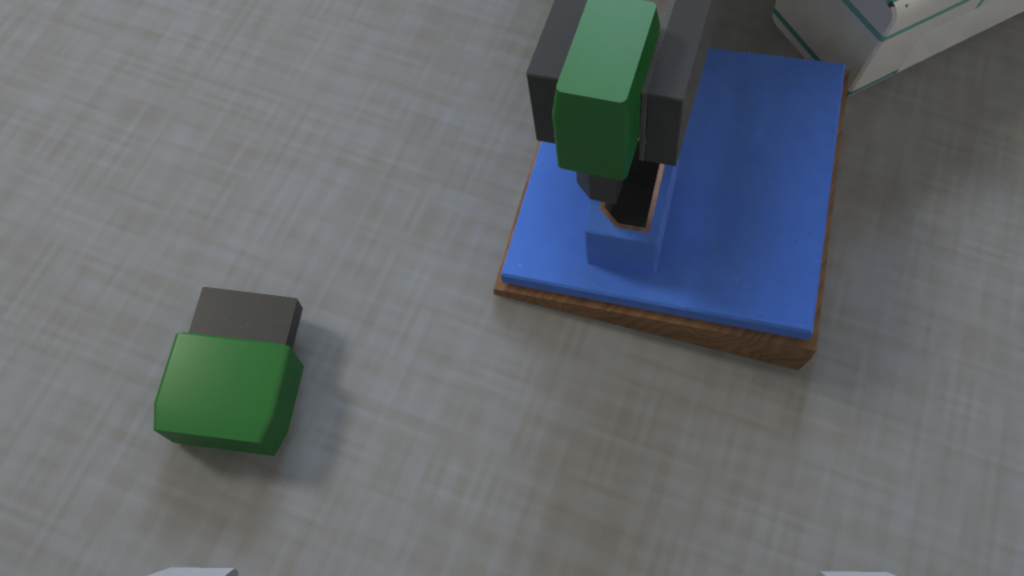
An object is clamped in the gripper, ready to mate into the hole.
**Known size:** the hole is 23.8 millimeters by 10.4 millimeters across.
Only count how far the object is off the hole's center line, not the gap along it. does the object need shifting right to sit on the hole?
yes
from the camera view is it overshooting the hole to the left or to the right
to the left
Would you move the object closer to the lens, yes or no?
Yes
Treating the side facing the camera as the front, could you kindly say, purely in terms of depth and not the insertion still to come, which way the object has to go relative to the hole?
Toward the front
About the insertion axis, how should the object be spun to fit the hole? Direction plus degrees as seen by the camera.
CCW 3°
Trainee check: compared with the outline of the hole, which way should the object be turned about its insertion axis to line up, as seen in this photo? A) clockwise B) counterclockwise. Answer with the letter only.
B
